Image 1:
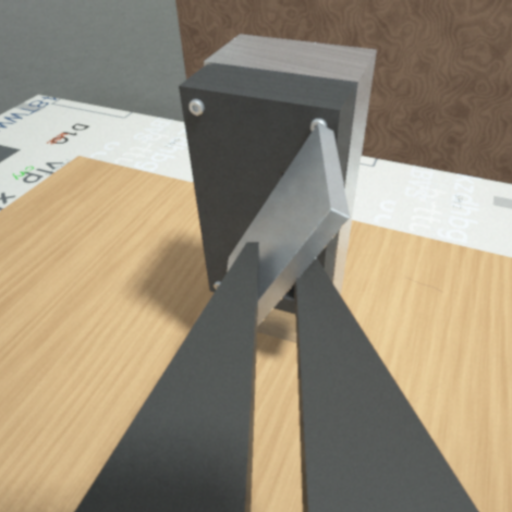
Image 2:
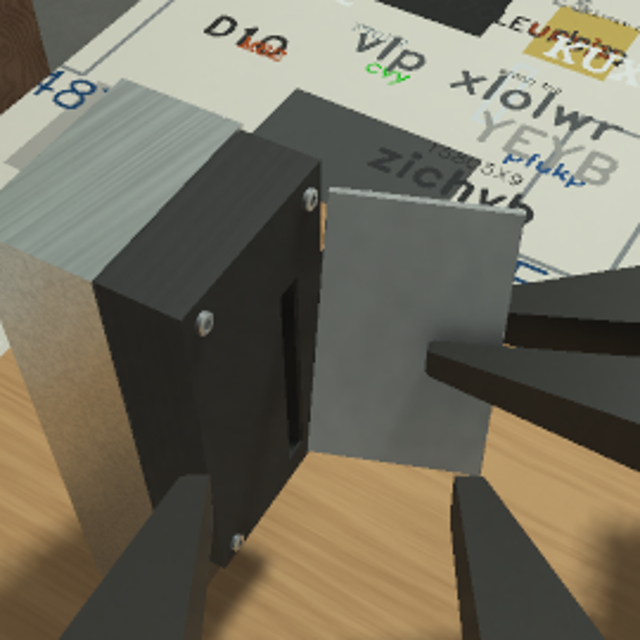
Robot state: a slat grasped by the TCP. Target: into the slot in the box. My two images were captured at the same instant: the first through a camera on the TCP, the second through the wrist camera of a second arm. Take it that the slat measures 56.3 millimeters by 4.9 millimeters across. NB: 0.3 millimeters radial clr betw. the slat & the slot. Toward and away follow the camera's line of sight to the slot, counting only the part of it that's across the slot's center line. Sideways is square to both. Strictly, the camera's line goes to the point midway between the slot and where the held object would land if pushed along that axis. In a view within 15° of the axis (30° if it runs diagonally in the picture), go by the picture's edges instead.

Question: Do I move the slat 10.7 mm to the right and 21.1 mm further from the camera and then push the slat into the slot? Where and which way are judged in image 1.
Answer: Not yet. Tilt the slat's tail end 18 degrees to the left and 8 degrees further from the camera, pivoting on its leading end. Turn it 29 degrees anticlockwise, as seen from its tail end. Then make that move, and slide it straight in.

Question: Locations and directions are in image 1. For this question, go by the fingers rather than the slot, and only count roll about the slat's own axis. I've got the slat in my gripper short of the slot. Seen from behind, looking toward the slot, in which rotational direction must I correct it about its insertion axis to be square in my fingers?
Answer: Counter-clockwise

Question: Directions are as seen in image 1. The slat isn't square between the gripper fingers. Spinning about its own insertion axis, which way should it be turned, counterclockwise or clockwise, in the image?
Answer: counterclockwise
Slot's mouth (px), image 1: (288, 244)
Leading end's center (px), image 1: (274, 201)
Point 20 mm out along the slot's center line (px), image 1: (268, 282)
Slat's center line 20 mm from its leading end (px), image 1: (274, 244)
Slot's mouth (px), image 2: (293, 376)
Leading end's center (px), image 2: (318, 325)
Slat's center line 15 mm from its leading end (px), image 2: (388, 335)
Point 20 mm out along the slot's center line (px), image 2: (368, 410)
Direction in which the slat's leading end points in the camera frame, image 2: [-0.98, -0.15, 0.10]
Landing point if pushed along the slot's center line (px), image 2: (284, 311)
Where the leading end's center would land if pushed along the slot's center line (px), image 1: (283, 187)
